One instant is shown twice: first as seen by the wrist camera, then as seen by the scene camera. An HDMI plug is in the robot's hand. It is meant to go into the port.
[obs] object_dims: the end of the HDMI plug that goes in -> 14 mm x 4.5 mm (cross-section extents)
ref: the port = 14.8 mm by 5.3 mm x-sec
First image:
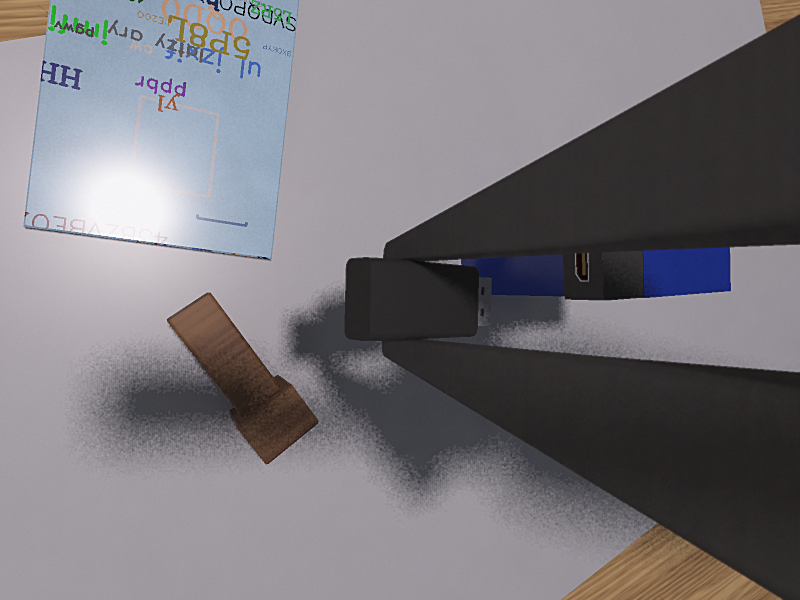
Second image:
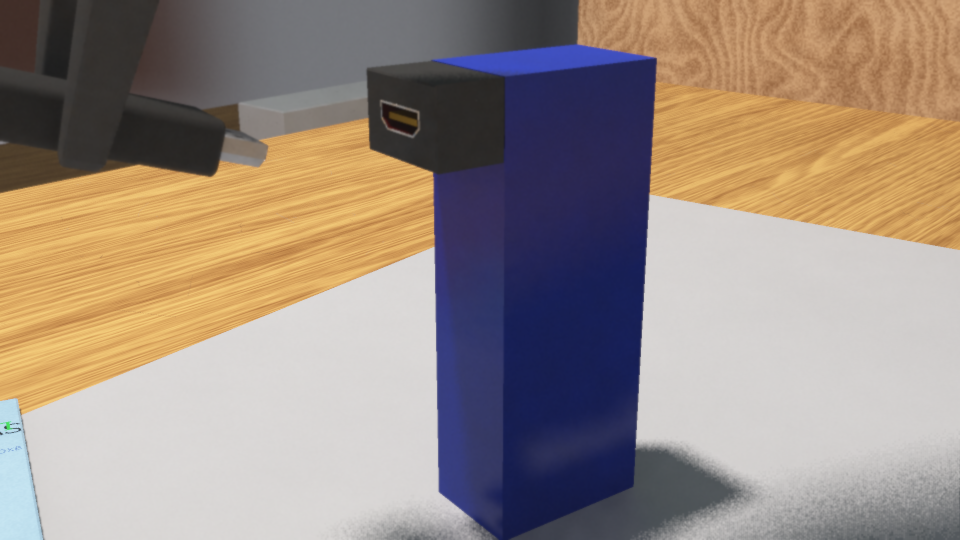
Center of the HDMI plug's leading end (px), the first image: [485, 301]
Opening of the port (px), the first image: [581, 257]
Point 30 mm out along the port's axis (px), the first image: [506, 260]
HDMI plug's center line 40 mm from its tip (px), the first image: [382, 299]
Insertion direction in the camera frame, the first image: [0.91, -0.06, 0.41]
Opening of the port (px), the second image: [399, 119]
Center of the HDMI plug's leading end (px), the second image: [253, 150]
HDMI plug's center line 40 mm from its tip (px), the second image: [19, 106]
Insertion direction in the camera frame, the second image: [0.81, -0.20, 0.55]
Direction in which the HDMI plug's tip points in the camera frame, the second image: [0.82, 0.11, 0.56]
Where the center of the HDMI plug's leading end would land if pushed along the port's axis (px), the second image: [430, 124]
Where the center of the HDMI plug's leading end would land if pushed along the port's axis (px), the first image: [585, 294]

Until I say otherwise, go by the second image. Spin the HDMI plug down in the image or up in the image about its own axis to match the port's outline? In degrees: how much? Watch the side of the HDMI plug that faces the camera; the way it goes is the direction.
0 degrees

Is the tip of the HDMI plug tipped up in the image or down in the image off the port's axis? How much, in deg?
Down, 18 degrees

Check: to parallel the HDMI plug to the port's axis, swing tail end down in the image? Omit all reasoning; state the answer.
Yes

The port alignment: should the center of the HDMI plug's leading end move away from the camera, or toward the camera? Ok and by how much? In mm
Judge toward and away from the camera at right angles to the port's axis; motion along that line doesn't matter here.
Away, 11.9 mm

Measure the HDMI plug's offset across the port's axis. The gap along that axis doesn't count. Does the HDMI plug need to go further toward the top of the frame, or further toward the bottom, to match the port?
Further toward the top

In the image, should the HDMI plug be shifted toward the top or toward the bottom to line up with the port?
Toward the top

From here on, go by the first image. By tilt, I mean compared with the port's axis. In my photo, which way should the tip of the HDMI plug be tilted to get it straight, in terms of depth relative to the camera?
Toward the camera
